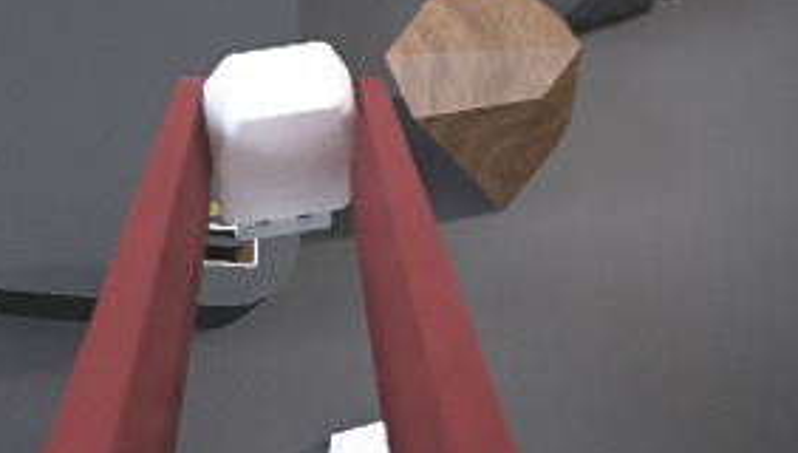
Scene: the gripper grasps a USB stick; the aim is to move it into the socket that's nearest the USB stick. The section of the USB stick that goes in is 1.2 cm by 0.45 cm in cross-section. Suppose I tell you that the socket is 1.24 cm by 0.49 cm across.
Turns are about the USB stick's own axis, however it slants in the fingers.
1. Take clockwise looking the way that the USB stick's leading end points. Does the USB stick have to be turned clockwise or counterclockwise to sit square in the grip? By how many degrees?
9.9° clockwise
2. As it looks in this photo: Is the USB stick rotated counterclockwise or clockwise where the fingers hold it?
counterclockwise
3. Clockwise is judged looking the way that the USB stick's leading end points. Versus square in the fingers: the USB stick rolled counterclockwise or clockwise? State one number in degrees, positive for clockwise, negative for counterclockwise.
-9.9
